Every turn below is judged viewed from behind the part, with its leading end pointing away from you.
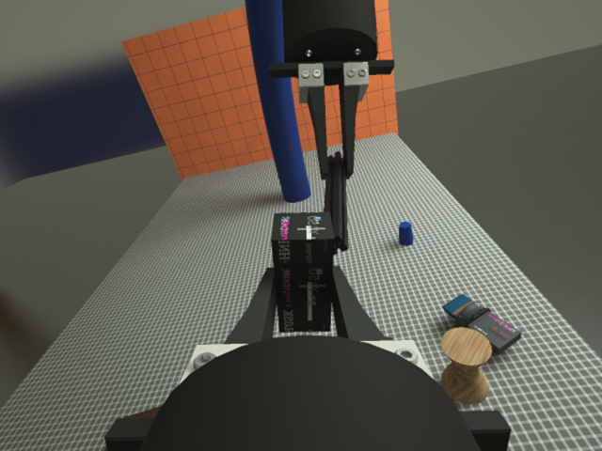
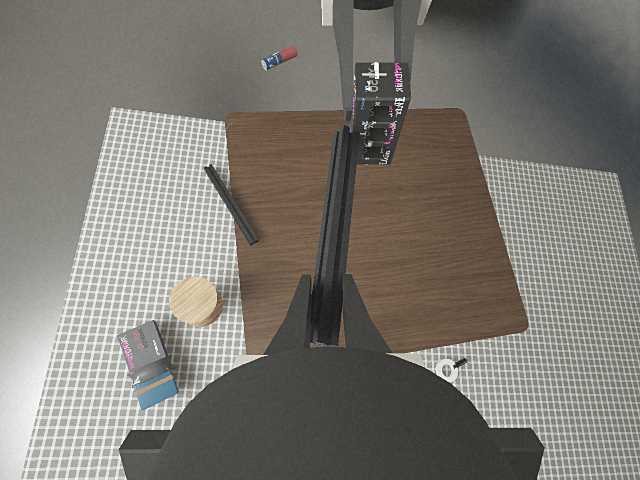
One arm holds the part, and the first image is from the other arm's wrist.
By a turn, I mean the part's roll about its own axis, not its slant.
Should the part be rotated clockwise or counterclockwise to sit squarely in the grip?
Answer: Counterclockwise

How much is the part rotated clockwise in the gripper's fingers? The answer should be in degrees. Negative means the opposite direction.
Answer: 31
